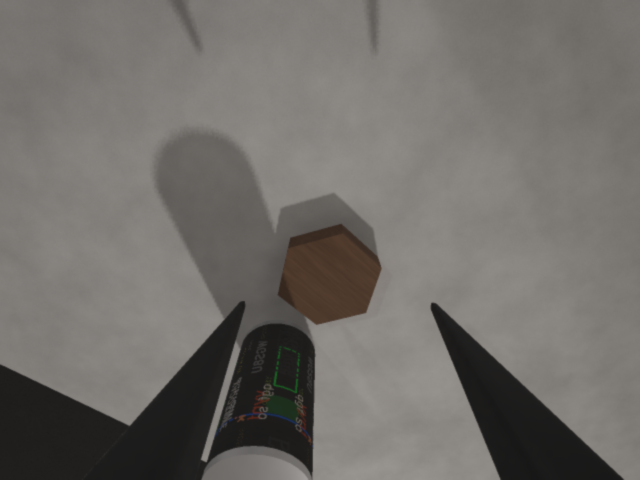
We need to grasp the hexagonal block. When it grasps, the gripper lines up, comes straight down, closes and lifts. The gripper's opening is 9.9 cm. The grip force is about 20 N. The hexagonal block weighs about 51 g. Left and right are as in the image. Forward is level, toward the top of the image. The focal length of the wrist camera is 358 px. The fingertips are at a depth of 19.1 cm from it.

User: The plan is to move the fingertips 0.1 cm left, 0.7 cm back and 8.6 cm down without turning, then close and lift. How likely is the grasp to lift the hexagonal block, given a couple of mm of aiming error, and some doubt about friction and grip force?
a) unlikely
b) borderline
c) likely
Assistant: b

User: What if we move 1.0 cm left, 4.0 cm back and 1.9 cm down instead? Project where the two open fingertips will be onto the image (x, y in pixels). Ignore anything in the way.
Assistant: (240, 340) and (398, 341)

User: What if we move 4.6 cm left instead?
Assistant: (159, 303) and (344, 305)
